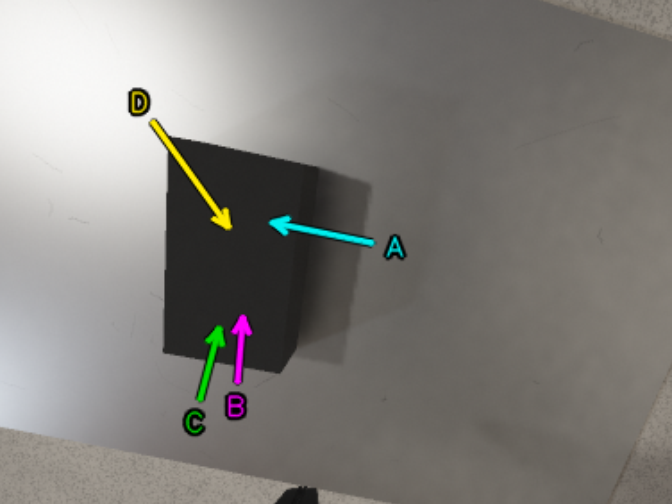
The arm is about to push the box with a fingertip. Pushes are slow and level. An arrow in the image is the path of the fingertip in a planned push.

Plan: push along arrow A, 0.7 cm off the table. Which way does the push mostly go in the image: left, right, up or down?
left

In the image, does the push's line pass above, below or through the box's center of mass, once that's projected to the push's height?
Above it

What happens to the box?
It slides, and turns counterclockwise by about 25° (seen from above).
